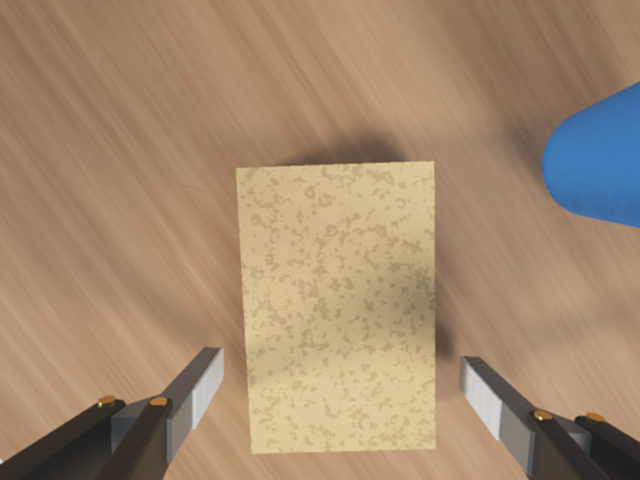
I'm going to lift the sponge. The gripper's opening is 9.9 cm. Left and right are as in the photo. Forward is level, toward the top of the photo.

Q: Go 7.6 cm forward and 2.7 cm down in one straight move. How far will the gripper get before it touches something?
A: About 3.9 cm
